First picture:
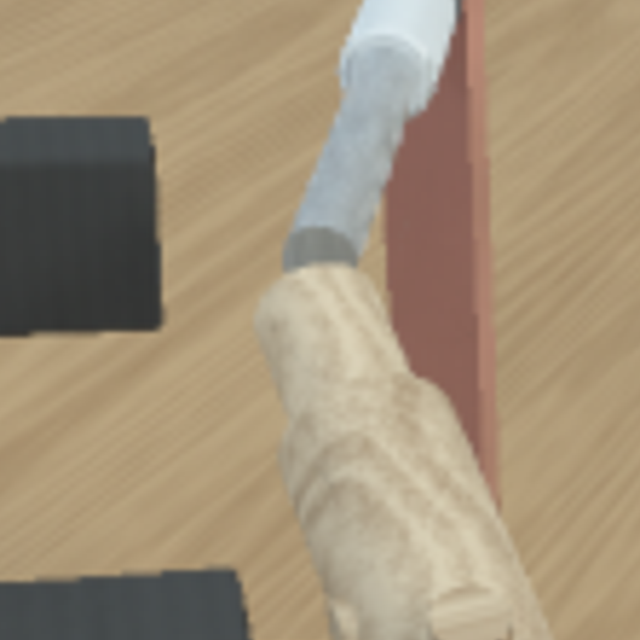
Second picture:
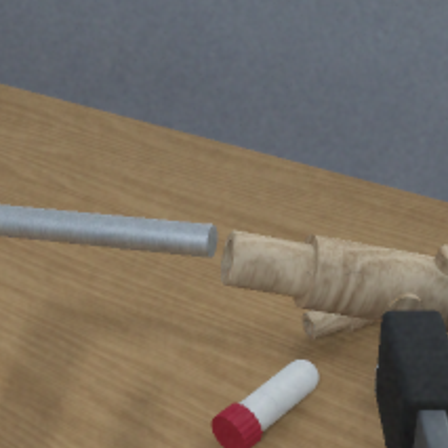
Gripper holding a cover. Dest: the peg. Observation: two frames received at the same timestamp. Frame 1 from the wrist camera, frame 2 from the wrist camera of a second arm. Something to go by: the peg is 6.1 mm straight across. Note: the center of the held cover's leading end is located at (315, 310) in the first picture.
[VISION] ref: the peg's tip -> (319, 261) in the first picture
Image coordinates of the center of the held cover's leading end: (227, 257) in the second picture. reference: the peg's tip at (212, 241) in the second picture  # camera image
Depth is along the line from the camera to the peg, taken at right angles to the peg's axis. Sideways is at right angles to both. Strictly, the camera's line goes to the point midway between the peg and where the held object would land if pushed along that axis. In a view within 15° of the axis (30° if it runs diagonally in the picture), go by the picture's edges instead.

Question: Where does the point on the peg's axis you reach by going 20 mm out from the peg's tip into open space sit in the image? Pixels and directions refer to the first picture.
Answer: (280, 368)
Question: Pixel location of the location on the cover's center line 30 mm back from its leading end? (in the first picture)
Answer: (424, 583)
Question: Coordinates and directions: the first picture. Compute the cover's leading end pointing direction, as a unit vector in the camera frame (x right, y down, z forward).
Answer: [-0.36, -0.74, 0.56]
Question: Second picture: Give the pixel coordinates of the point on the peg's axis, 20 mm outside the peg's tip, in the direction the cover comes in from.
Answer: (320, 252)
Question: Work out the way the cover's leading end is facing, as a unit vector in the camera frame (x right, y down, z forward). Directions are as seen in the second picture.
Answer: [-0.95, -0.15, -0.26]
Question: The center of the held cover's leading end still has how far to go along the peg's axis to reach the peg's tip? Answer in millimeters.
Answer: 3 mm
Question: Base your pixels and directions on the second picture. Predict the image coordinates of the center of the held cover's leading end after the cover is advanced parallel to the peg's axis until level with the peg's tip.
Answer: (213, 256)
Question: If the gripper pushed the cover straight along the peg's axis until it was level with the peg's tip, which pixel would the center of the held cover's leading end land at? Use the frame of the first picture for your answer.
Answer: (320, 296)
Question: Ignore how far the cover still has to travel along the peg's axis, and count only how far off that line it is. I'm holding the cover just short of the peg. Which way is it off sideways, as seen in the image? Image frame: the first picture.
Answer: Right.
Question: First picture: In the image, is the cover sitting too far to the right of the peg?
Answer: Yes
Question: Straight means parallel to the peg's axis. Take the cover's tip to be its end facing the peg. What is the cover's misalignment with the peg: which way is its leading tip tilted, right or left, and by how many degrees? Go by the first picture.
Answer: Left, 28 degrees
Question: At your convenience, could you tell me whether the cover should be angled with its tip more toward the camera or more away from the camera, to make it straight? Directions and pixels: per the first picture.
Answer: Away
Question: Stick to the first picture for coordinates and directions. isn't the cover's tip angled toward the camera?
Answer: yes
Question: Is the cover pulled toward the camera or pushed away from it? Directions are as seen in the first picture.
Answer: pushed
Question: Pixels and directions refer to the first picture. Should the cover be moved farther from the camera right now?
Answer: No
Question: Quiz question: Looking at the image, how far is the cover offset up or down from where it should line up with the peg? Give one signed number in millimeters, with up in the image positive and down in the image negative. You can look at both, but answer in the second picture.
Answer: -3 mm
